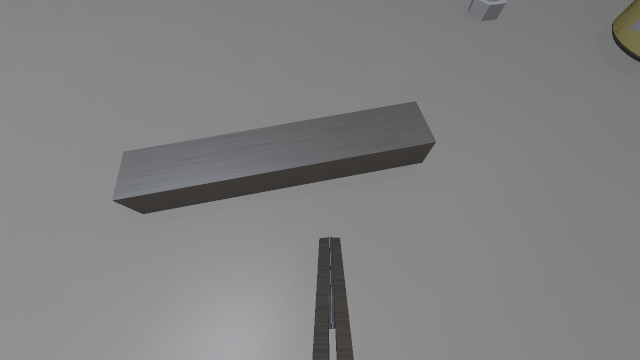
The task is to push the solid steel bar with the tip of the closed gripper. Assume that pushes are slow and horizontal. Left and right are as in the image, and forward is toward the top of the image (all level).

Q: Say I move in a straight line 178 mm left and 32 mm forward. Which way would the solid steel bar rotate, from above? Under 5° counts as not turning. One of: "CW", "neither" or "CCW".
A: neither

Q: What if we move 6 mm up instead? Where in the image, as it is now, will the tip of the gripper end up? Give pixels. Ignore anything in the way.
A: [329, 246]
